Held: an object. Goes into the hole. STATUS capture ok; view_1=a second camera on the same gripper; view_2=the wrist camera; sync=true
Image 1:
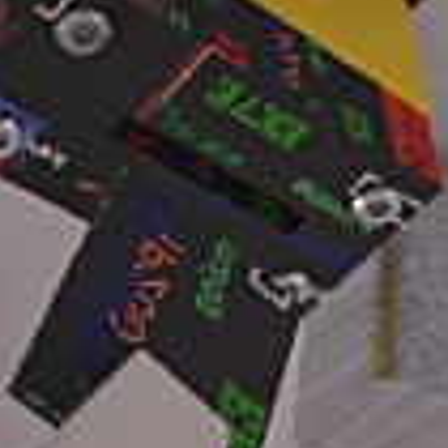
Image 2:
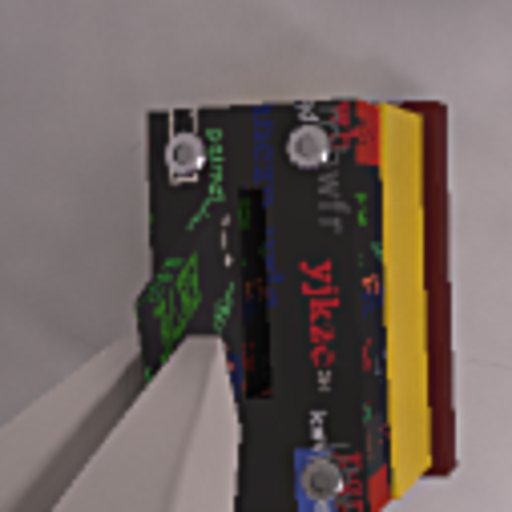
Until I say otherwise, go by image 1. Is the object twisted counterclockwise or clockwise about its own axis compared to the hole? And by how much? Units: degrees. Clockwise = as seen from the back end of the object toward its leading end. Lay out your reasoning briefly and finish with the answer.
Across its leading end, its midline runs from (124, 167) to (299, 310)
Matched to the hole, that would run from (122, 168) to (300, 309)
So it's rolled about 1° clockwise
Answer: 1° clockwise
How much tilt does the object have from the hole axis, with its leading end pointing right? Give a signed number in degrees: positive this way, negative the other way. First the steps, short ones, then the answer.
Leading end at (213, 240)
10 mm back along its center line: (187, 303)
If it were straight, that would be at (217, 310)
The difference has a component of 30.2 px left
At about 10.25 px/mm, that's 30.2 / 10.25 = 2.9 mm
Its back end leans asin(2.9 / 10) = 17° that way, so its leading end points right
Answer: +17
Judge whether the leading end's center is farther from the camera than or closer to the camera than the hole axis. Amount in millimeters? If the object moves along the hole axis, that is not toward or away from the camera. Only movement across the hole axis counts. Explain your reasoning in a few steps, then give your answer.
Image 1: leading end at (213, 240), hole at (210, 177)
Image 2: leading end at (226, 302), hole at (254, 294)
Let g be the gap along the axis, d the offset away from image 1's camera, and s the offset to the right in image 1
s ≈ -0.2 mm
In image 1 it looks 6.4 mm out along the axis: 0.64 g + 0.77 d = 6.4
In image 2 it looks 3.3 mm out along the axis: 0.31 g - 0.82 d + 0.47 s = 3.3
Solving: g = 10.3 mm, d = -0.2 mm
Answer: 0.2 mm closer
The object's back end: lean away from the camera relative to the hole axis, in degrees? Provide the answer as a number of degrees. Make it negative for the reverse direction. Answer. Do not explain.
-5
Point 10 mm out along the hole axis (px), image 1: (214, 240)
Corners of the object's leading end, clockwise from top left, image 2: (207, 199), (225, 198), (246, 400), (228, 401)
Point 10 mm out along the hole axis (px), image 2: (227, 300)
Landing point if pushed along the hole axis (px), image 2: (254, 296)
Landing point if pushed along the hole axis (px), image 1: (209, 175)
